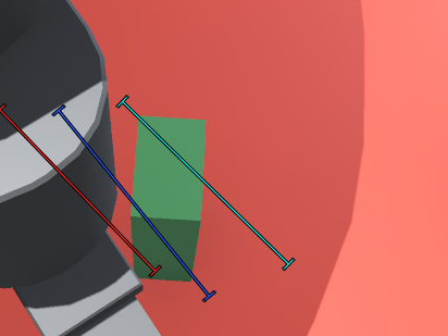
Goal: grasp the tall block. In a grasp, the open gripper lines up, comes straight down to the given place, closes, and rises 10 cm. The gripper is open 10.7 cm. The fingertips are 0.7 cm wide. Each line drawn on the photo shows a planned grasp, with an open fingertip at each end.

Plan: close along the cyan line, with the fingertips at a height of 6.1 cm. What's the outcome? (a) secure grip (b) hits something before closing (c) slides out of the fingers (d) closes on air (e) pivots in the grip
c
